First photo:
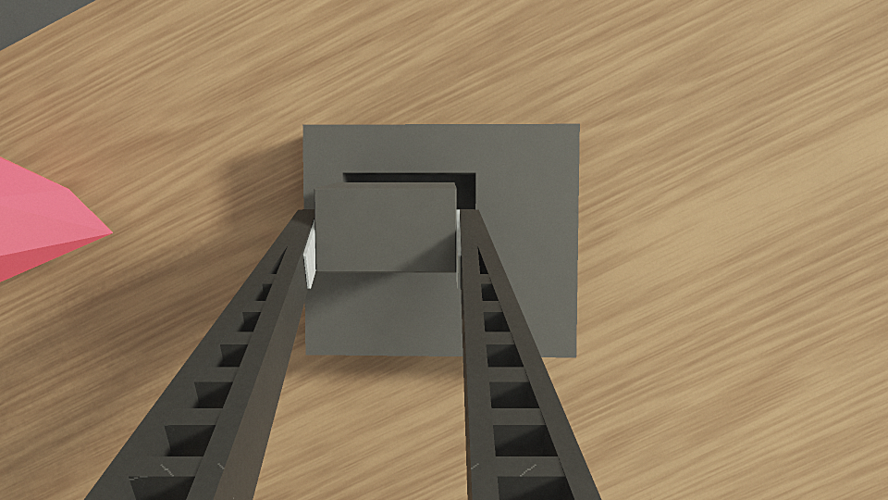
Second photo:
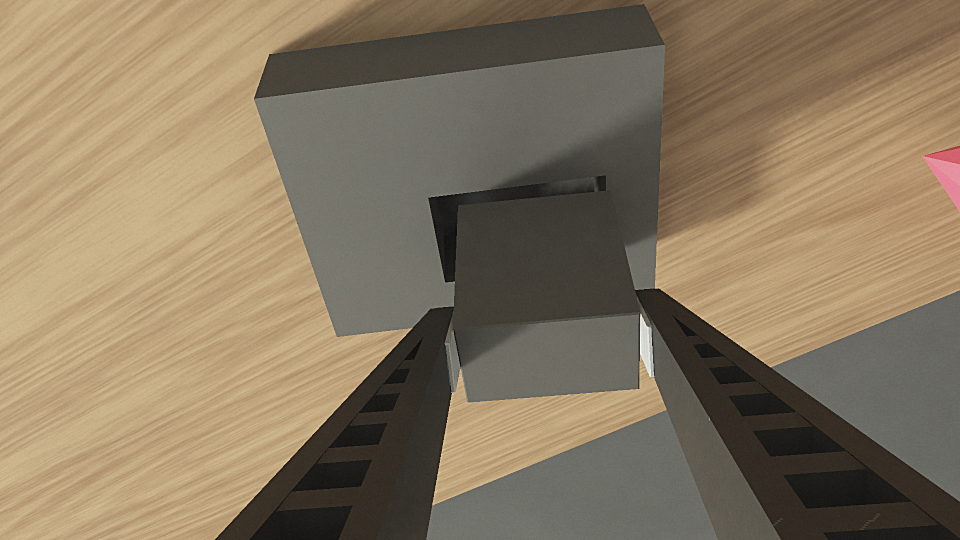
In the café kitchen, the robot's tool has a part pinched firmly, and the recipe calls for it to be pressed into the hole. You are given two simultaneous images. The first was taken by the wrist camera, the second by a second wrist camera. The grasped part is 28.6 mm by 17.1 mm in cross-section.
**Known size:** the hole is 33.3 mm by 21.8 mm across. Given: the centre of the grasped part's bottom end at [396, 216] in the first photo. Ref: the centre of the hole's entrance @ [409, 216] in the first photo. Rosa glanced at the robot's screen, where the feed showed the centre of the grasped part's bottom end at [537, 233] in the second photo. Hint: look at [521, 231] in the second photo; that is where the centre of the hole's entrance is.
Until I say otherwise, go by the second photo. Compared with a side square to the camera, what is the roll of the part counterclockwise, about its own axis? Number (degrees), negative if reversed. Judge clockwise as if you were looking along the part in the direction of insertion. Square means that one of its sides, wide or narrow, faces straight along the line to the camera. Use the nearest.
-0.2
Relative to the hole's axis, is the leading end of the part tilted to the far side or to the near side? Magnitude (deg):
far side, 3.2 degrees
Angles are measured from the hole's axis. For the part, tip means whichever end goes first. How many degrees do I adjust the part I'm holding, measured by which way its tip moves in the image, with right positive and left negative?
-2.4°
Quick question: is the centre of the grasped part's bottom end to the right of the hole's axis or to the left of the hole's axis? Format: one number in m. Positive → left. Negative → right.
-0.0030
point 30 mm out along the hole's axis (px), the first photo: [395, 220]
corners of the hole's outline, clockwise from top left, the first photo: [342, 172], [475, 172], [475, 260], [343, 259]
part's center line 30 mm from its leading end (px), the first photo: [387, 228]
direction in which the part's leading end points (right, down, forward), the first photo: [0.00, -0.12, 0.99]
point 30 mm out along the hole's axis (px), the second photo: [537, 344]
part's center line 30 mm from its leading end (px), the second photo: [547, 341]
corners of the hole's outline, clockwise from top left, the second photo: [428, 197], [605, 175], [607, 263], [445, 282]
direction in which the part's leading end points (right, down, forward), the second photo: [0.00, -0.62, 0.78]
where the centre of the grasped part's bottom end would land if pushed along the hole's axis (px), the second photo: [536, 229]
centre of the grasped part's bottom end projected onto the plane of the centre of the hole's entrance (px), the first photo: [397, 216]
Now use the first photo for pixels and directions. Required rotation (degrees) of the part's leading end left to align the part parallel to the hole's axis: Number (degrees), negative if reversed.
-2.5
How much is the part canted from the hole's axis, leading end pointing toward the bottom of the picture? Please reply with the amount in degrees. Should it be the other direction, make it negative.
-3.1
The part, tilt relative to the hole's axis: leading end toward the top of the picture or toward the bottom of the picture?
up
